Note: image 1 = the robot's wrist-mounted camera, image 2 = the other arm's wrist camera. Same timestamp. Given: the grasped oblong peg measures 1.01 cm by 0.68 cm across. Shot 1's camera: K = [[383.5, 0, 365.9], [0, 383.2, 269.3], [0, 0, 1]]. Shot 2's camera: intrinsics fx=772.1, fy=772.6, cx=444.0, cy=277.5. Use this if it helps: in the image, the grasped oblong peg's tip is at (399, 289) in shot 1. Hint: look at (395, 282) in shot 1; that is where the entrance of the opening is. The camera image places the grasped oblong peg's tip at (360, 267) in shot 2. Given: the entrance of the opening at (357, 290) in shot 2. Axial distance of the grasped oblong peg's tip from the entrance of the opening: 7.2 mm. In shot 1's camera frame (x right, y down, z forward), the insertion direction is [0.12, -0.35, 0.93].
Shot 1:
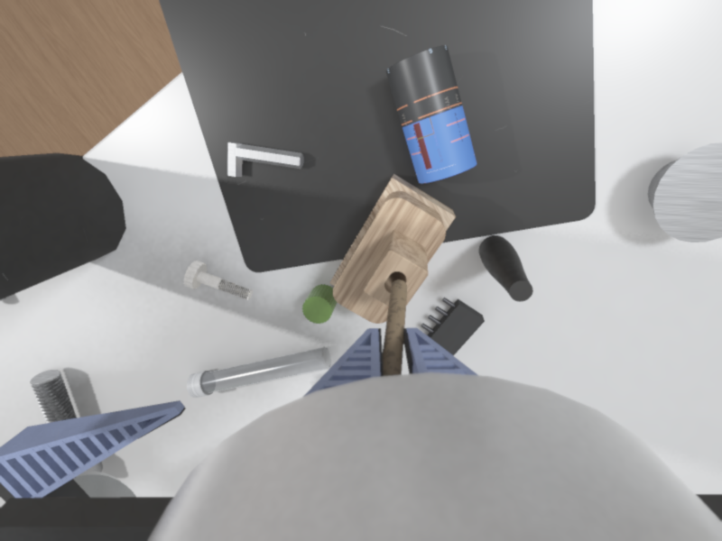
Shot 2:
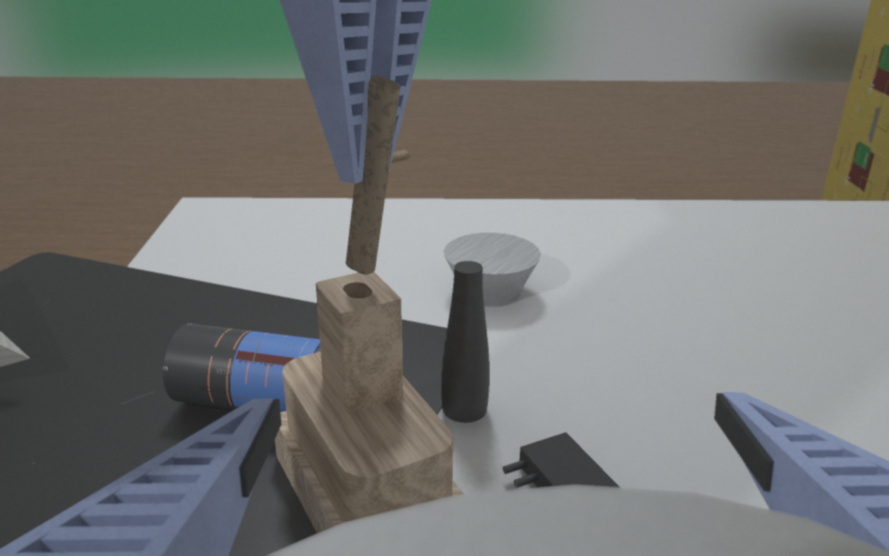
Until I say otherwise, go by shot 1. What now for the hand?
Tilt the grasped oblong peg's rear end 11° toward the camera, pivoting on its tip. Turn it 31° clockwise, as seen from its rear end. Shift the grasped oblong peg 2 mm left. Then slide it straight in.
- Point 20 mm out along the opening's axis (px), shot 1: (393, 301)
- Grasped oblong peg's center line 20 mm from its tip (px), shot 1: (396, 317)
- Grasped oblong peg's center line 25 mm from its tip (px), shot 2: (368, 198)
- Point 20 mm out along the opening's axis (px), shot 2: (354, 233)
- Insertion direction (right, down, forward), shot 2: [-0.01, 0.89, 0.46]
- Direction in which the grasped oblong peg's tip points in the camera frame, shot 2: [-0.16, 0.82, 0.55]
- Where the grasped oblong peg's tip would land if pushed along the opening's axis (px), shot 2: (361, 287)
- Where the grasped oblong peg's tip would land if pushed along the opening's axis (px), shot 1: (399, 282)

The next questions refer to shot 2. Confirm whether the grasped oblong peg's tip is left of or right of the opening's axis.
Right

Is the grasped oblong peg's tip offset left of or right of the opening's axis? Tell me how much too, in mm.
Right, 1 mm

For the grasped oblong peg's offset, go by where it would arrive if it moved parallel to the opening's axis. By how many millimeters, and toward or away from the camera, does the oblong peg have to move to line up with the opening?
2 mm toward the camera.
